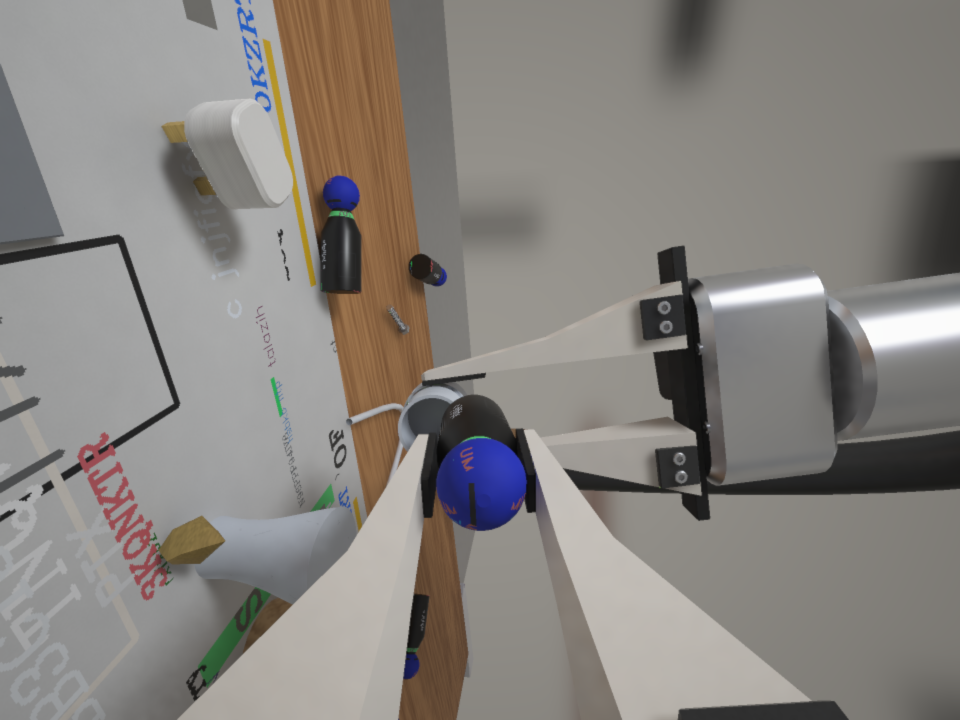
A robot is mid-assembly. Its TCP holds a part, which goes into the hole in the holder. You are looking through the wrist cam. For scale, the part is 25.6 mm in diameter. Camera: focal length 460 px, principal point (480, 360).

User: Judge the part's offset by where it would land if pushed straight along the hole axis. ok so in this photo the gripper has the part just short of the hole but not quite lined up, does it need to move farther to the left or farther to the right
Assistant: farther to the left
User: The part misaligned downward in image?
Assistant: No
